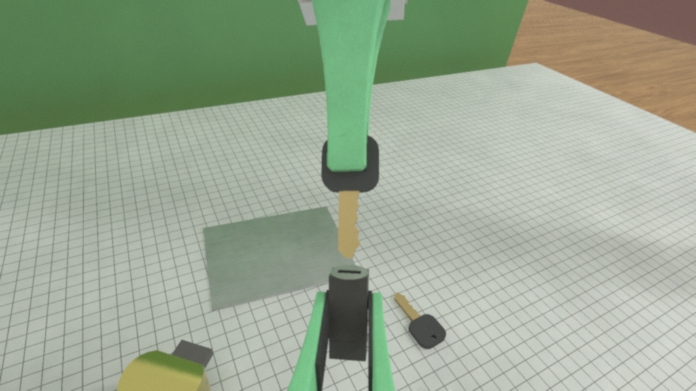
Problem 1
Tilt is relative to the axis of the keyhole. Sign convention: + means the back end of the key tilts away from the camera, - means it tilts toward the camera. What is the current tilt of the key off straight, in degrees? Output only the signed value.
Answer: +21.3
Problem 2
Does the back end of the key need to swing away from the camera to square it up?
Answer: No
